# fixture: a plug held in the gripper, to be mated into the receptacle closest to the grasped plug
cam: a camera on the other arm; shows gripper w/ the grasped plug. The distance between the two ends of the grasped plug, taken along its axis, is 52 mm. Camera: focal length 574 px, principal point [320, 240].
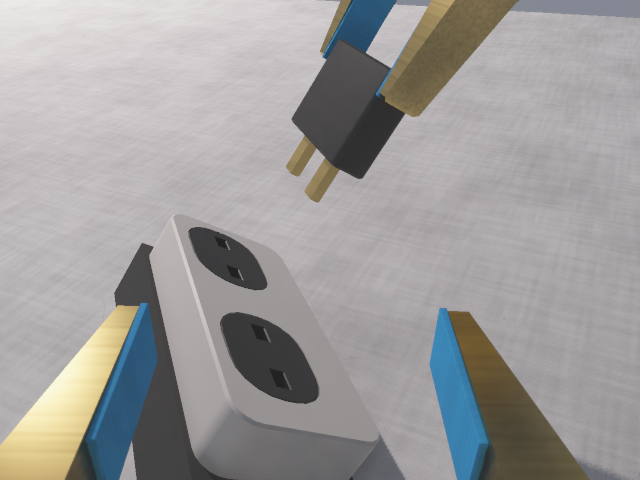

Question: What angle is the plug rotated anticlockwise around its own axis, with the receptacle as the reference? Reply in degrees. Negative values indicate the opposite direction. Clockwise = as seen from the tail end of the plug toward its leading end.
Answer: 0

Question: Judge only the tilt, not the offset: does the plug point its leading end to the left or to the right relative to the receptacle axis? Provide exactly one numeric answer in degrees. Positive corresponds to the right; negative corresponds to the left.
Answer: 0

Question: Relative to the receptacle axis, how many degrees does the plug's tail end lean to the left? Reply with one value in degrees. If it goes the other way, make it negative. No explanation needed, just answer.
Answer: 0

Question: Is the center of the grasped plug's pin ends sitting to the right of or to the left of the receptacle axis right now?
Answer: right

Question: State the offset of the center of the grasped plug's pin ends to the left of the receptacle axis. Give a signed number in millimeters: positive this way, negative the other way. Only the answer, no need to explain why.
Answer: -9.0

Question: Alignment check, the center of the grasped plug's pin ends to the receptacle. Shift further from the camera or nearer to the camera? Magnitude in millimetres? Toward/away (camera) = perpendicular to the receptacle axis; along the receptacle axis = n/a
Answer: further, 1.2 mm

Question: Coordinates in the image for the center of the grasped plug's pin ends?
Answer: [300, 184]

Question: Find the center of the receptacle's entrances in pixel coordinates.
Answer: [228, 257]

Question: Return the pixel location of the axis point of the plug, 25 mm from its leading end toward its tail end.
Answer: [336, 127]

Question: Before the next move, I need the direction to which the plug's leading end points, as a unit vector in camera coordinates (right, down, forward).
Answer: [-0.53, 0.80, 0.28]

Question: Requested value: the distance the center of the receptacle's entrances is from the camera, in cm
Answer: 23.0 cm

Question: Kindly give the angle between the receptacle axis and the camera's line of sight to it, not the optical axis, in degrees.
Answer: 68°

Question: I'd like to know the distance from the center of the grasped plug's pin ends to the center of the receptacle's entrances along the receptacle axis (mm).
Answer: 40.9 mm

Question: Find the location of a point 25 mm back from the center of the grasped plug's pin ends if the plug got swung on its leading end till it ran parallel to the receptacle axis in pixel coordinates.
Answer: [336, 127]

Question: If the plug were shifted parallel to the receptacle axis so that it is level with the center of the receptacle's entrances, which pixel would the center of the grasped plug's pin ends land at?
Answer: [247, 270]
